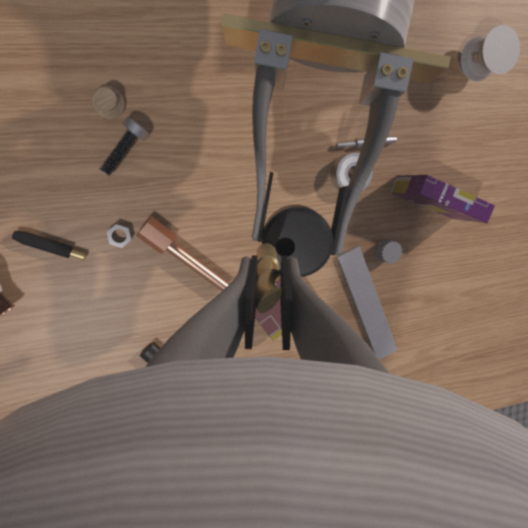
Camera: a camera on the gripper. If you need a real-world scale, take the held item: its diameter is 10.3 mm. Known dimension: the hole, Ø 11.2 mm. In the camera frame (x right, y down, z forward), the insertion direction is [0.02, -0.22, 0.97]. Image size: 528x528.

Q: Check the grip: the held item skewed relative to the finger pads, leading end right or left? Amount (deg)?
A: Left, 1 deg

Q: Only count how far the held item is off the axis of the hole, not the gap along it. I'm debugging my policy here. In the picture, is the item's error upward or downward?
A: Downward

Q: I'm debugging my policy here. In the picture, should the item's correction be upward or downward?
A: Upward

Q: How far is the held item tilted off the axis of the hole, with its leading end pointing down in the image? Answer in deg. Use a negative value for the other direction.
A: 2

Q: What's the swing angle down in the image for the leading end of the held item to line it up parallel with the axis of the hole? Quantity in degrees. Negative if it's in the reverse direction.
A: -2

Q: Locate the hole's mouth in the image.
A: (285, 247)

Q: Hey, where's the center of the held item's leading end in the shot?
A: (266, 252)

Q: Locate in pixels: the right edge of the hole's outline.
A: (295, 247)

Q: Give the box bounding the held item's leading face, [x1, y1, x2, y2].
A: [258, 245, 273, 260]

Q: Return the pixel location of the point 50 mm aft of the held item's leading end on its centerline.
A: (267, 273)

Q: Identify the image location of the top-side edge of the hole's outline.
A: (285, 237)

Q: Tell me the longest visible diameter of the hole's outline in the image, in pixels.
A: 20 px

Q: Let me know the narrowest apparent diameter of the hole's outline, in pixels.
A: 19 px

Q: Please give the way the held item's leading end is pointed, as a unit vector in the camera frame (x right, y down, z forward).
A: [-0.01, -0.20, 0.98]

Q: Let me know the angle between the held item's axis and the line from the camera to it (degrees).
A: 10 deg

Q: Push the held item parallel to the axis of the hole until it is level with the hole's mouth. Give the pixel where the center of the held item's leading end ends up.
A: (266, 249)
